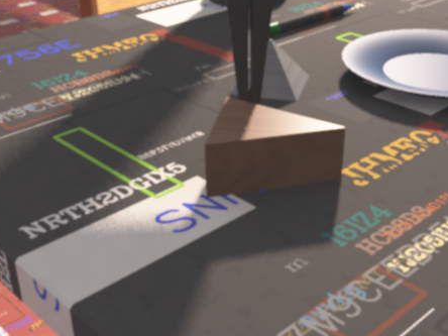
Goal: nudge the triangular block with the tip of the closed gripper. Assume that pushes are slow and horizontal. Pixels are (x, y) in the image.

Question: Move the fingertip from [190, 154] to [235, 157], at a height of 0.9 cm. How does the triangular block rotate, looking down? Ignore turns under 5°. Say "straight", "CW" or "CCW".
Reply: straight

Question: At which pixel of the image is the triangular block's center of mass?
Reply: [258, 147]

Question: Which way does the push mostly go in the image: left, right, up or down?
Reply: right
